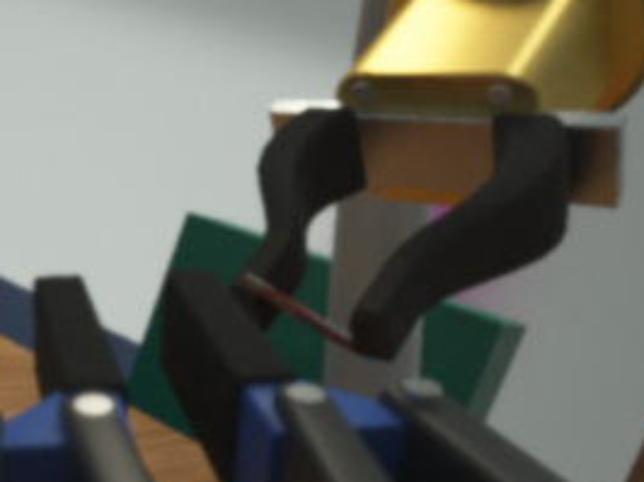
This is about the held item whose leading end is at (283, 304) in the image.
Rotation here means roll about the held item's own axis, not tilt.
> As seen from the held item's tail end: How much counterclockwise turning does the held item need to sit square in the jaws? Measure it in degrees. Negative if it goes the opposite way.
-20
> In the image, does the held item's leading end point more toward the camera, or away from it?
Toward
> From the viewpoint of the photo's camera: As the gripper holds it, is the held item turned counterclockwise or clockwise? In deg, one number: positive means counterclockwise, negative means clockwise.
-20
